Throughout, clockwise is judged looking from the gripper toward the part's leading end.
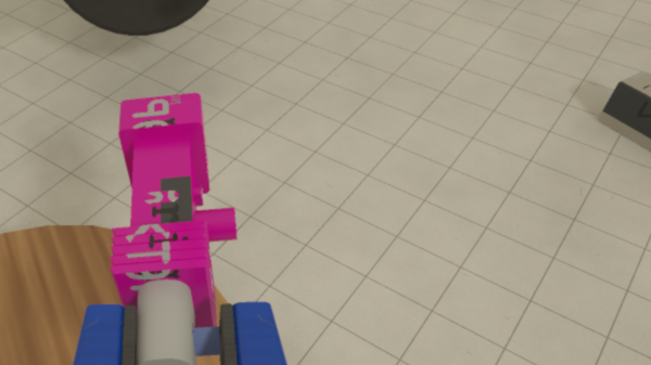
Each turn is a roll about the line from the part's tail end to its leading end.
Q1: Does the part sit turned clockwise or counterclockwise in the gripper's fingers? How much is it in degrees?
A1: 6° counterclockwise
